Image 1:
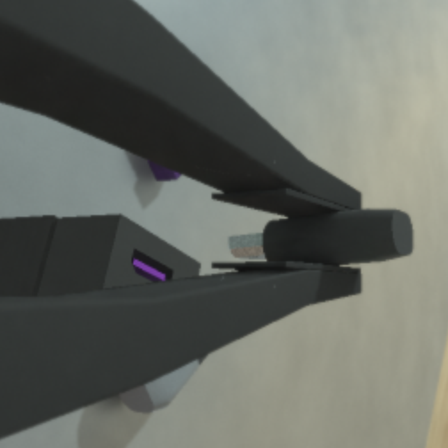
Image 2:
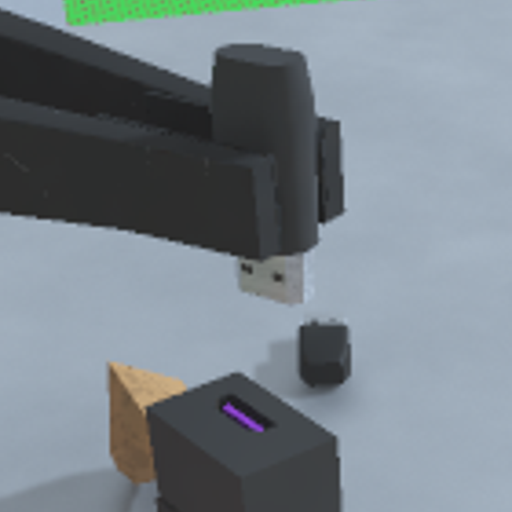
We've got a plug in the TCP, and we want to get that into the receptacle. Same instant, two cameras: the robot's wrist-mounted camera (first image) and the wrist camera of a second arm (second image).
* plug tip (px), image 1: (245, 249)
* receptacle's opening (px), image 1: (152, 269)
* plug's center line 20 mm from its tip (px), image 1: (326, 240)
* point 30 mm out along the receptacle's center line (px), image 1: (266, 268)
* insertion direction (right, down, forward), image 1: [-0.92, 0.00, 0.39]
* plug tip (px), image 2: (272, 294)
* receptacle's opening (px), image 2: (242, 413)
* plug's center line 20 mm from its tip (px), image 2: (265, 170)
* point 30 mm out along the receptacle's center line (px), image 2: (224, 247)
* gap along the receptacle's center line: 2.15 cm
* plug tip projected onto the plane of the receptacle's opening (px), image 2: (282, 410)
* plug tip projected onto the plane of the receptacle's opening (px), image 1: (167, 251)
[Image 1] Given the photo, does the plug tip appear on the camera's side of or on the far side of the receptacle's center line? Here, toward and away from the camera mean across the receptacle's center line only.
far side
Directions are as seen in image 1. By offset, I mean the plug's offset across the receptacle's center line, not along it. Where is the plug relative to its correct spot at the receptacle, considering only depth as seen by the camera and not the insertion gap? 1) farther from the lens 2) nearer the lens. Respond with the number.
1
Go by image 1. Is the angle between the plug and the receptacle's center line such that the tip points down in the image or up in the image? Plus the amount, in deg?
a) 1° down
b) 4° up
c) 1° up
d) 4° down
d
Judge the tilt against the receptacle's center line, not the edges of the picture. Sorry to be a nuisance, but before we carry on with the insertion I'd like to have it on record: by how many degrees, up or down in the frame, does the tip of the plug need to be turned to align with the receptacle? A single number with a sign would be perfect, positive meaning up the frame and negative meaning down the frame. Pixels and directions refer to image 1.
+4°
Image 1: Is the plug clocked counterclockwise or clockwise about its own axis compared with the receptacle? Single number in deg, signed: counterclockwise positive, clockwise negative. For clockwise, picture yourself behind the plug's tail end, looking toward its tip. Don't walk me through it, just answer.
+18
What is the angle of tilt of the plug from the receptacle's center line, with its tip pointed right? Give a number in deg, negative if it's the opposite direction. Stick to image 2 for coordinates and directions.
-2
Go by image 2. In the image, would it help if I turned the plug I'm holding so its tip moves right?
Yes
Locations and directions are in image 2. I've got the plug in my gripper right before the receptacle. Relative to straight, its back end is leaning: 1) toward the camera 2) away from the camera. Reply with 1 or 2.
2
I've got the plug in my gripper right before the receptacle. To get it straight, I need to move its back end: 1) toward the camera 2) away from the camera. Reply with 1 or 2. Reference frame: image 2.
1
